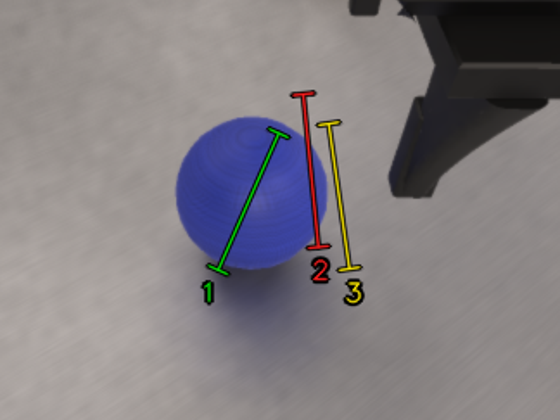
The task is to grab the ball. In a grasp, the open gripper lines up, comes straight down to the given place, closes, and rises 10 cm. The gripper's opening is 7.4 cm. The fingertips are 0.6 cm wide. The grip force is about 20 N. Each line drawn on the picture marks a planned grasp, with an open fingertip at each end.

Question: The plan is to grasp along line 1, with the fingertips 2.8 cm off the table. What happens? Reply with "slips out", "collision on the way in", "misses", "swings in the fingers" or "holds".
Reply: holds
